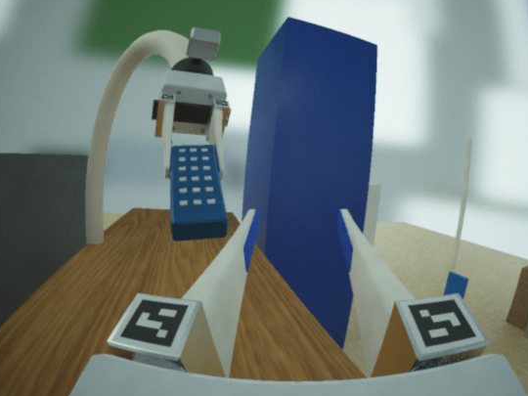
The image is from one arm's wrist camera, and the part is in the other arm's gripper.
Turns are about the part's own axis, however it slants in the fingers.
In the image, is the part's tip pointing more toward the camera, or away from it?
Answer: Toward

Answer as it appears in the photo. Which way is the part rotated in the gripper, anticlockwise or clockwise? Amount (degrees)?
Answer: Anticlockwise, 7°

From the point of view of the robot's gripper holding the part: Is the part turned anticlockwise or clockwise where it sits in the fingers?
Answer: Clockwise

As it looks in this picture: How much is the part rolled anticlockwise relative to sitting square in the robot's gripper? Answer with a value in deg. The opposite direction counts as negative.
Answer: 7

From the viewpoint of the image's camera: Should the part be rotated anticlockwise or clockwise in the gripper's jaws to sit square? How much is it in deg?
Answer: Clockwise, 7°
